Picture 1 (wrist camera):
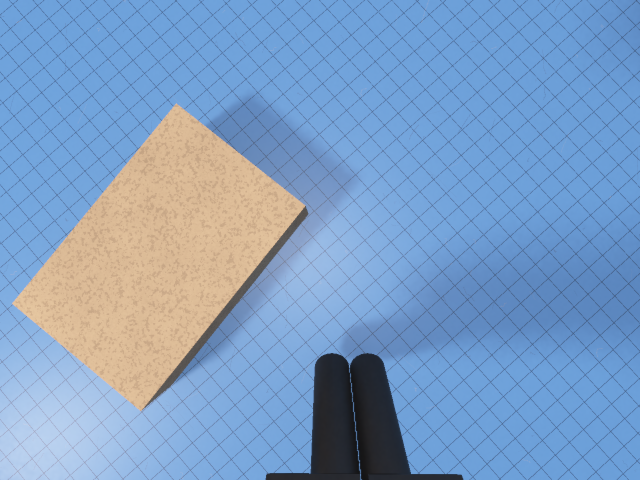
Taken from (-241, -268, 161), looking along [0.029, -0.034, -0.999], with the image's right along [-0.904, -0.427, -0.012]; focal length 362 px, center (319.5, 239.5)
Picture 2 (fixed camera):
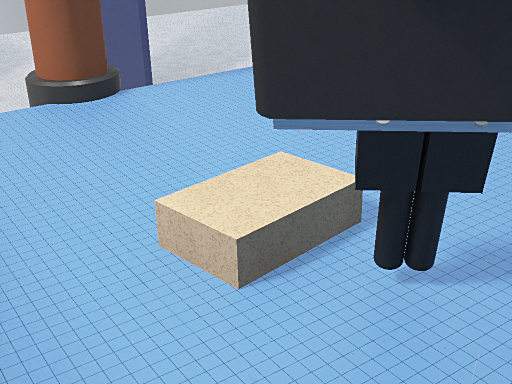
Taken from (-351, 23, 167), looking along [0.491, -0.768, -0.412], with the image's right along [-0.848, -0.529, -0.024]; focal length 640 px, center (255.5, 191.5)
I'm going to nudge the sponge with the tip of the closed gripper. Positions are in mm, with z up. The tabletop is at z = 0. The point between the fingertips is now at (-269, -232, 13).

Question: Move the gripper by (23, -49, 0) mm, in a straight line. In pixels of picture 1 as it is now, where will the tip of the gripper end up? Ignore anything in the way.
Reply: (350, 233)

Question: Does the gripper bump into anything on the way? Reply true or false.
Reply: false
